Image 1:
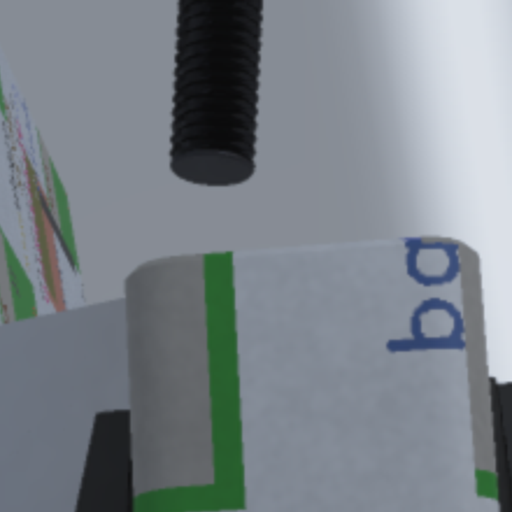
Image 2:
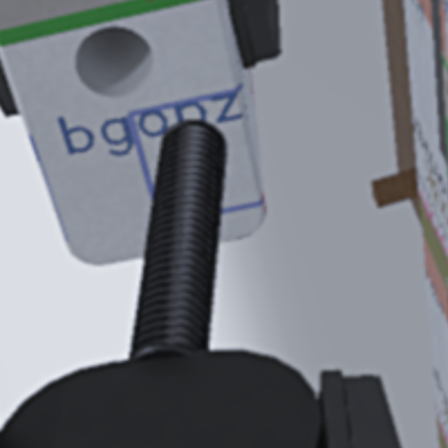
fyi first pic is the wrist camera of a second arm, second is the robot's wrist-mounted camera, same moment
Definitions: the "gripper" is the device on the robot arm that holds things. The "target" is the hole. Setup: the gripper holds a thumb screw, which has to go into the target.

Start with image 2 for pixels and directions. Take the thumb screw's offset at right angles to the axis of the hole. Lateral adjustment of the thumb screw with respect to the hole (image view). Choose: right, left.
Left
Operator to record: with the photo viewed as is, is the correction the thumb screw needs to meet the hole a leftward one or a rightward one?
Leftward
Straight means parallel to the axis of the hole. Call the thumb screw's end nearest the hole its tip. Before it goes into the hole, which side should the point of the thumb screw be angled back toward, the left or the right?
It should be angled back toward the left.
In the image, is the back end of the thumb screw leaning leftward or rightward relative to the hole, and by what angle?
Leftward, 5.8°
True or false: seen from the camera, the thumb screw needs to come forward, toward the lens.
True
